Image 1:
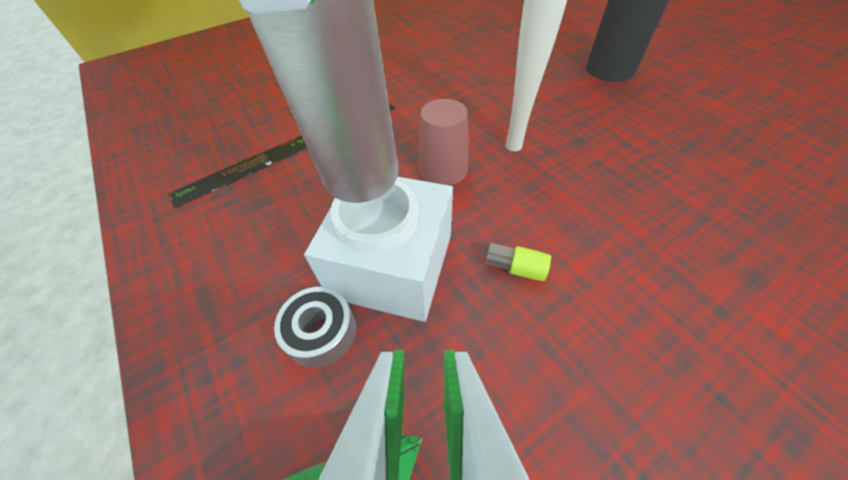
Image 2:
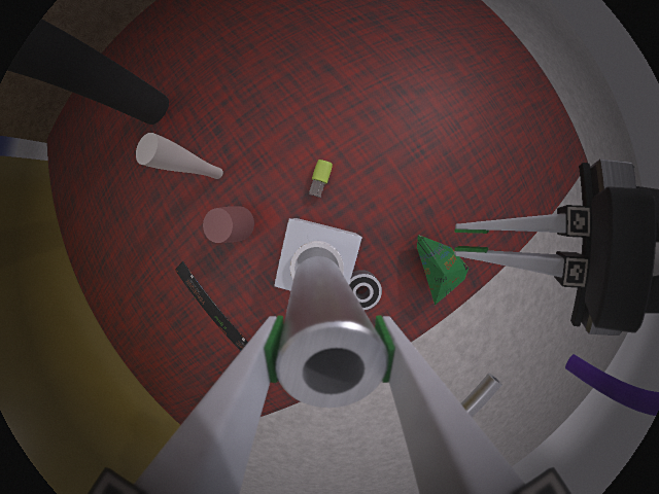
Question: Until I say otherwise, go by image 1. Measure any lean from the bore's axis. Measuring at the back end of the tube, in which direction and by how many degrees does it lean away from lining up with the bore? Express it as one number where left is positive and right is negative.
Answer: +2°

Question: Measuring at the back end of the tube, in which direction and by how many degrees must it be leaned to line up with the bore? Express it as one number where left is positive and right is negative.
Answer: -2°

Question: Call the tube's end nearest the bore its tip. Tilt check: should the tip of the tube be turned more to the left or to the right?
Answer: left

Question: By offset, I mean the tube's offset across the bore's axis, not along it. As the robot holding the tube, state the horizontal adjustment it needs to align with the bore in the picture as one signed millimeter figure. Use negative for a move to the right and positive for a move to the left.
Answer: -2 mm

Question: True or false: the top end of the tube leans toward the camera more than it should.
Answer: True

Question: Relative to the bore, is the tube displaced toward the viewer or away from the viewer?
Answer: Toward the viewer

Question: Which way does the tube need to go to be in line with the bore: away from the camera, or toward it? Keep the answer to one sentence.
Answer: It needs to go away from the camera.
